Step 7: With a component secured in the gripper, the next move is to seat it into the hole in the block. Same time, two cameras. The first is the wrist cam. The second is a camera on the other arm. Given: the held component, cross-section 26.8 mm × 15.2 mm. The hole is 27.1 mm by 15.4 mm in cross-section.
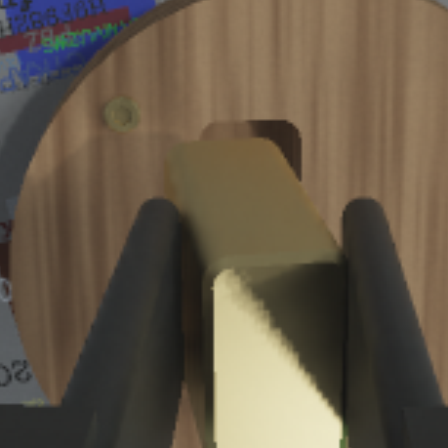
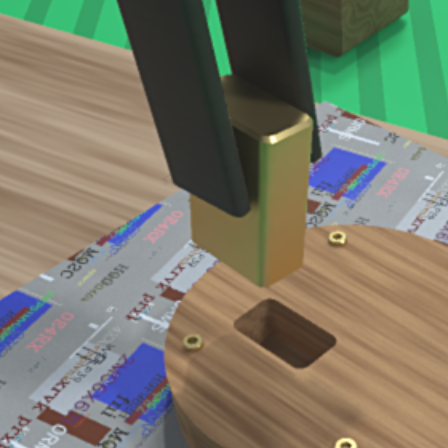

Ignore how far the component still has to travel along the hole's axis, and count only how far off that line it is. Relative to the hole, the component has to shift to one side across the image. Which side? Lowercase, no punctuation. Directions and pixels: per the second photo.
right
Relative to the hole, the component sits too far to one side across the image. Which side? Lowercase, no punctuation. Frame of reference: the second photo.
left
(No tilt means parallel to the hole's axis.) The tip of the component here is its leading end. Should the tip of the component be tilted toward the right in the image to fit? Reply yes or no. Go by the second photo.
yes
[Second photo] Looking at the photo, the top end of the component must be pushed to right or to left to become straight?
left
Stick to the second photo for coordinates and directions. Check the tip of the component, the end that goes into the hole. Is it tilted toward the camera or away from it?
Toward the camera
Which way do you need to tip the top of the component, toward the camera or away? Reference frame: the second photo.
toward
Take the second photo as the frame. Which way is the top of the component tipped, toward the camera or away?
away
